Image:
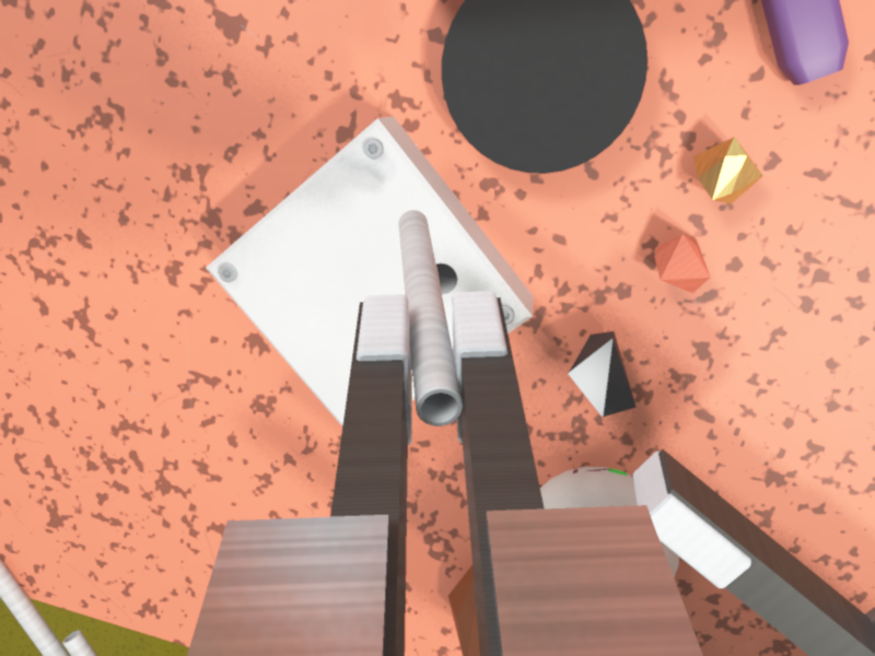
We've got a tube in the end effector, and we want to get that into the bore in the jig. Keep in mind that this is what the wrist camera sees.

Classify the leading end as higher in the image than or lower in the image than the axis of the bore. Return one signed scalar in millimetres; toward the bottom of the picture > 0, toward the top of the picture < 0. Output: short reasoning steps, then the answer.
Leading end at (413,224), bore at (441,278)
Gap along the axis ≈ 24.8 mm
Pushed straight in, it lands at (428,208)
Its miss has a component of 69.8 px toward the top of the picture
Scale that way ≈ 3.54 px/mm
Offset = 69.8 / 3.54 = 19.7 mm
Answer: -19.7
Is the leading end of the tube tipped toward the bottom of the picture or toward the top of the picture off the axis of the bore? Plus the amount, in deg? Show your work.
Leading end at (413,224)
50 mm back along its center line: (427,322)
If it were straight, that would be at (366,271)
The difference has a component of 52.5 px toward the bottom of the picture
At about 5.32 px/mm, that's 52.5 / 5.32 = 9.9 mm
Its rear end leans asin(9.9 / 50) = 11° that way, so its leading end points toward the top of the picture
Answer: up, 11°
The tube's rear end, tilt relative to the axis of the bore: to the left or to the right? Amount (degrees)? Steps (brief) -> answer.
Leading end at (413,224)
50 mm back along its center line: (427,322)
If it were straight, that would be at (366,271)
The difference has a component of 57.6 px to the right
At about 5.43 px/mm, that's 57.6 / 5.43 = 10.6 mm
Its rear end leans asin(10.6 / 50) = 12° that way, so its leading end points to the left
Answer: right, 12°
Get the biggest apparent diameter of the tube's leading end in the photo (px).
30 px
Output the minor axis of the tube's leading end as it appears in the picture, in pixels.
28 px
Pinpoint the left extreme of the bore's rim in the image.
(425,278)
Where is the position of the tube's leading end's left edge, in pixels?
(398,224)
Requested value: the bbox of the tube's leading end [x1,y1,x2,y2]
[398, 209, 428, 237]
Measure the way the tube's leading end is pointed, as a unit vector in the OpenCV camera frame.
[-0.08, -0.49, 0.87]
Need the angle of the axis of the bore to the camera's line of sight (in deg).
16°
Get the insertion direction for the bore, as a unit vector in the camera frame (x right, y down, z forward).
[0.13, -0.30, 0.94]
